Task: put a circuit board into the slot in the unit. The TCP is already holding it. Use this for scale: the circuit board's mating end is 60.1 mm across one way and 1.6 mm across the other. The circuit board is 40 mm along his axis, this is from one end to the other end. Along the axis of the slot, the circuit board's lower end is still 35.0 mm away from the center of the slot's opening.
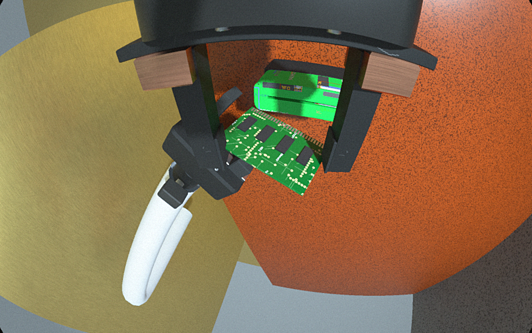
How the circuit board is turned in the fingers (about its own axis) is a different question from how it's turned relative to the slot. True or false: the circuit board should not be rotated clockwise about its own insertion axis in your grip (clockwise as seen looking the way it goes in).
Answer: True

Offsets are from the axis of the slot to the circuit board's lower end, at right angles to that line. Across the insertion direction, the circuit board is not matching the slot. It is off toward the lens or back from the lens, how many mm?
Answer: Back from the lens, 3 mm.

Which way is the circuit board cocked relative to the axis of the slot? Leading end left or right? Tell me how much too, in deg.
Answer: Right, 17°

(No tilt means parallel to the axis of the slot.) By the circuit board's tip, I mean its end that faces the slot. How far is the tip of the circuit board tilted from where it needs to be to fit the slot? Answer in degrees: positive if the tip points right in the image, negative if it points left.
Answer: +17°

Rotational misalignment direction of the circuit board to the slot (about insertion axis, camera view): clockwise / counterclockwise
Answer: clockwise

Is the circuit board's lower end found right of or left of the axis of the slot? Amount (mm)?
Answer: Left, 6 mm

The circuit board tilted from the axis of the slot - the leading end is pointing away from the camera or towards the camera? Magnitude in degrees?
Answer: Towards, 8°

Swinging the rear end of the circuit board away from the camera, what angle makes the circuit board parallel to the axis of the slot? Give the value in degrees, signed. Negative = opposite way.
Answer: -8

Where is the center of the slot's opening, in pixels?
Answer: (304, 102)

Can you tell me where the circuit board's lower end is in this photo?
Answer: (289, 126)

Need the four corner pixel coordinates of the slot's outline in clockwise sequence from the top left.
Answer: (267, 95), (341, 107), (341, 110), (267, 98)

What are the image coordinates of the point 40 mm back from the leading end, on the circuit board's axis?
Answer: (255, 166)

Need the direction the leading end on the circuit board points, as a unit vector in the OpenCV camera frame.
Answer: [0.54, -0.67, 0.51]

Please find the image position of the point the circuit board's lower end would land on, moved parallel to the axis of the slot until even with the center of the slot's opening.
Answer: (296, 103)
